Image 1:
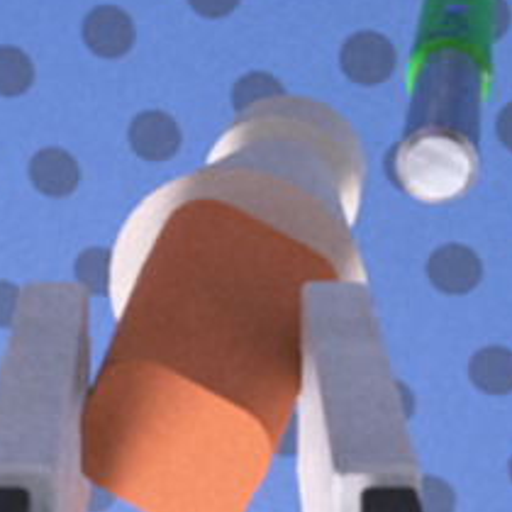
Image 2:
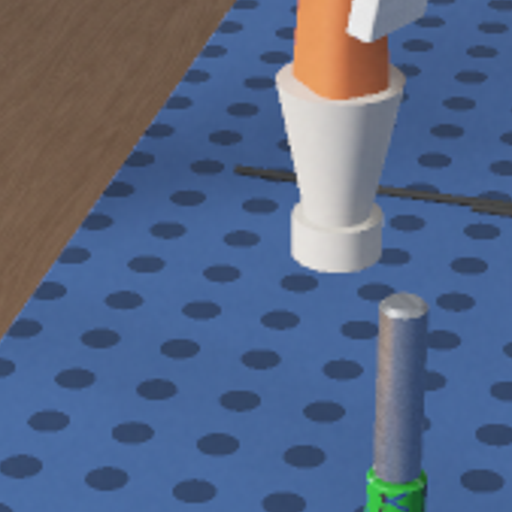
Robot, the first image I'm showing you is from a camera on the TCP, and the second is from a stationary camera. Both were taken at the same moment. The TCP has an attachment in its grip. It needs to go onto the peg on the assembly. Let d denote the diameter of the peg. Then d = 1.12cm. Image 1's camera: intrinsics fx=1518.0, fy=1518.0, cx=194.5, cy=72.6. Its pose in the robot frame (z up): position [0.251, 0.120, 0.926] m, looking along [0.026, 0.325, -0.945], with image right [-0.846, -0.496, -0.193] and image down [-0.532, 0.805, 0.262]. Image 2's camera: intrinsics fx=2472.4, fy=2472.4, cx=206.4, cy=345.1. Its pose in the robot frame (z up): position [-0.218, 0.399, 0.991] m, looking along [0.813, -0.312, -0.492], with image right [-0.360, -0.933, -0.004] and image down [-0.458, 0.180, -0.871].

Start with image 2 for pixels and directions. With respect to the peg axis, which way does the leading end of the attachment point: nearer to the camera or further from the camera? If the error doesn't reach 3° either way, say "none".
none
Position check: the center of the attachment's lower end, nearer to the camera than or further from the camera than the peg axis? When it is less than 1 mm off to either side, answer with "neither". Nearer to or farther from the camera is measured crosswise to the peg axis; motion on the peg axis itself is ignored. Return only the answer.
Further
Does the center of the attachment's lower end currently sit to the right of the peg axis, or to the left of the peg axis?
Left
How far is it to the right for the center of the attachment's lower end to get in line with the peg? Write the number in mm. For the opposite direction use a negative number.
16
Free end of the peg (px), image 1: (436, 167)
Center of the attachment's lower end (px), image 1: (290, 166)
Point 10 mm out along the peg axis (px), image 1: (433, 192)
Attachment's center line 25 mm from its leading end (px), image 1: (261, 232)
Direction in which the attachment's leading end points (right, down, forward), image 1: [0.20, -0.26, 0.95]
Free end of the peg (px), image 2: (404, 301)
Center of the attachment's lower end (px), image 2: (336, 252)
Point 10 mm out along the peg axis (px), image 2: (405, 262)
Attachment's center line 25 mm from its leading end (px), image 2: (339, 153)
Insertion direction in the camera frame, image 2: [0.00, 0.87, 0.49]
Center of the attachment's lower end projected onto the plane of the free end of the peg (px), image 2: (336, 275)
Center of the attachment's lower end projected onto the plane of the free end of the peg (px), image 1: (295, 153)
